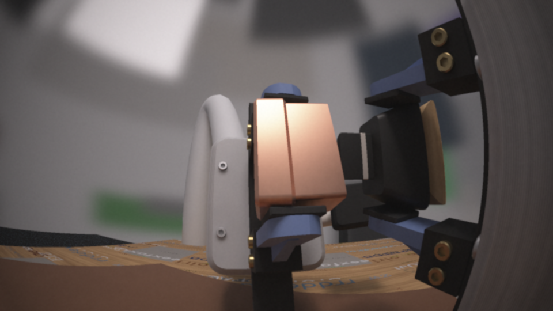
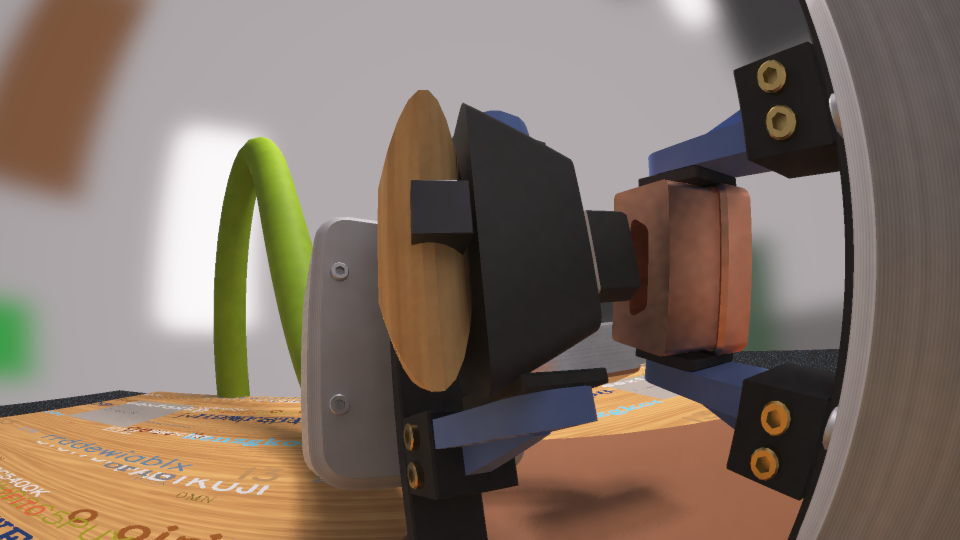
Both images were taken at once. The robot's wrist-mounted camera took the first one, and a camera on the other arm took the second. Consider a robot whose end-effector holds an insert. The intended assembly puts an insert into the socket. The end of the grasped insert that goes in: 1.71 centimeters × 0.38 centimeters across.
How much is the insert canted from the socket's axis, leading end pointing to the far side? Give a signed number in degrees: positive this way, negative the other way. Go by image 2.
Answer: +0.1
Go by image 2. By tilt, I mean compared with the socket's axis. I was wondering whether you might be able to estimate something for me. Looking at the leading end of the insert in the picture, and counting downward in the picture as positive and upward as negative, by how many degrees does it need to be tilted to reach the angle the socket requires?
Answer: +2.5°
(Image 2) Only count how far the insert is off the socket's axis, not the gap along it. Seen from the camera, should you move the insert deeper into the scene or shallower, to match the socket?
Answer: Deeper
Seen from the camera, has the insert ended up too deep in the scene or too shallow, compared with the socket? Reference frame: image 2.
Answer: Too shallow
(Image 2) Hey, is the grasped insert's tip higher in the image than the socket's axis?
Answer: Yes
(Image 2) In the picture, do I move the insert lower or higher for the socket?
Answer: Move it lower in the picture.
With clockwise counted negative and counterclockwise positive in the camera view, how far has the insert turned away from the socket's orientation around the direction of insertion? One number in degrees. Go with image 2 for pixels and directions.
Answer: +17.5°
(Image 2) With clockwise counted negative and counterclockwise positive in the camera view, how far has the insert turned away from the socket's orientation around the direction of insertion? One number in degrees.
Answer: +17.5°
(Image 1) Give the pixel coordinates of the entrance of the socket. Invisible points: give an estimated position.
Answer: [328, 158]
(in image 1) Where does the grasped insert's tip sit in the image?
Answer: [339, 156]
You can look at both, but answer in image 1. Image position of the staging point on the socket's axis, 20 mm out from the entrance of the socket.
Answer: [380, 156]
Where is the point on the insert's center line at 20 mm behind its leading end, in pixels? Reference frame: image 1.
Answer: [386, 157]
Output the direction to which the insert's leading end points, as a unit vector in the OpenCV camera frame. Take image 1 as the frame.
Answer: [-1.00, -0.01, -0.06]
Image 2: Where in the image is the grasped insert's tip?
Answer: [628, 251]
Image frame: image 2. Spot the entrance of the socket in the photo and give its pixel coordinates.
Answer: [639, 267]
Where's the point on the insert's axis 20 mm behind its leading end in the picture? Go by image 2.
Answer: [524, 253]
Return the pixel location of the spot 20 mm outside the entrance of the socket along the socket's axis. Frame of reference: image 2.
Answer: [546, 266]
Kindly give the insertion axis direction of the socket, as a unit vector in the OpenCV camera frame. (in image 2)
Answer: [0.98, 0.01, 0.21]
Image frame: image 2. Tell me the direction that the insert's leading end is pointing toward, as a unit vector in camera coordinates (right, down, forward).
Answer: [0.98, -0.03, 0.21]
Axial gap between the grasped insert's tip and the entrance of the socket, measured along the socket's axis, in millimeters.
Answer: 5.8 mm
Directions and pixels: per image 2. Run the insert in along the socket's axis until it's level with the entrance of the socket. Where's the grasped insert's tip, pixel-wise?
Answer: [653, 252]
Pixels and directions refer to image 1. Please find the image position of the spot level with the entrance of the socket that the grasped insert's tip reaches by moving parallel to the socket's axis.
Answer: [323, 156]
